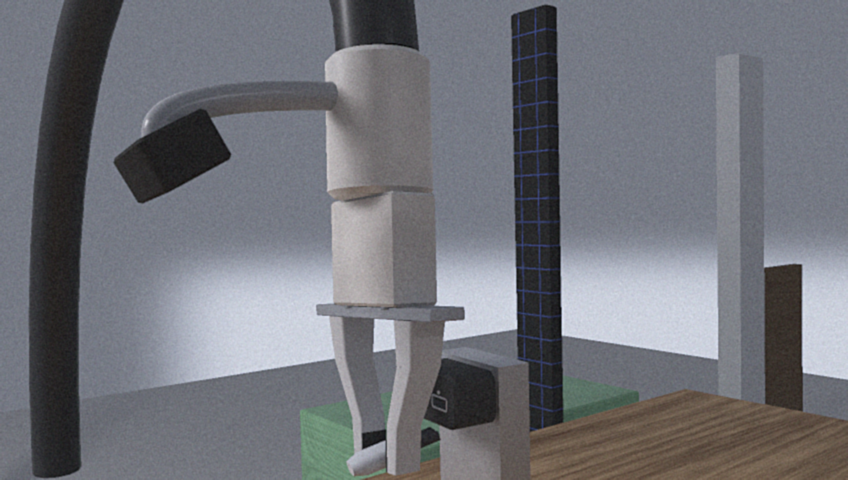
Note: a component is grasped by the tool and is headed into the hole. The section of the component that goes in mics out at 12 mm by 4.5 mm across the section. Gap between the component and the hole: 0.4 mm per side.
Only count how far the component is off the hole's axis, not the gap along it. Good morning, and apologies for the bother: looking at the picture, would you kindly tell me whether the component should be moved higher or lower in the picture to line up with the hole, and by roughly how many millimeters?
Higher, by 14 mm

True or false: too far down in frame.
True

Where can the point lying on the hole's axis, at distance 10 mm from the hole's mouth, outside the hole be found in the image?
[422, 405]

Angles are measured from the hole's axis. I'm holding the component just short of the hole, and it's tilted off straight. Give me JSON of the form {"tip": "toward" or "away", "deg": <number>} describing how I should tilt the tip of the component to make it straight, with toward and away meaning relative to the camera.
{"tip": "away", "deg": 15}

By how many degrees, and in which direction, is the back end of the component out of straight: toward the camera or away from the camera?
15°, away from the camera

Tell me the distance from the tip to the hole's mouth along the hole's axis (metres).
0.010

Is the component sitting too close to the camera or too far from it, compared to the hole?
Too close

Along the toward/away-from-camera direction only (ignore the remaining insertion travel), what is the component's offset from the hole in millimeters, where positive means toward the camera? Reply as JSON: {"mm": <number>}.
{"mm": 8}

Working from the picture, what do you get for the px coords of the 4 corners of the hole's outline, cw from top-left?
[432, 395], [445, 400], [446, 410], [432, 405]

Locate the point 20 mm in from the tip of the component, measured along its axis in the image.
[398, 448]

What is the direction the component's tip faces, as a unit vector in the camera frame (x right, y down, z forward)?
[0.90, -0.29, 0.32]

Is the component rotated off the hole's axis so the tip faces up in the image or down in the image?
Up

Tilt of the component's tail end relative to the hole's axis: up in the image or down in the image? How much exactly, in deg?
11° down

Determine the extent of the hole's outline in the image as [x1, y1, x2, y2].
[432, 395, 446, 410]

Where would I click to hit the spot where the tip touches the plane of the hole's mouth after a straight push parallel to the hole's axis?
[452, 429]

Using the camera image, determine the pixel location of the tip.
[435, 433]

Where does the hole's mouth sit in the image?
[439, 402]

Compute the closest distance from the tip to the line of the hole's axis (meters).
0.016
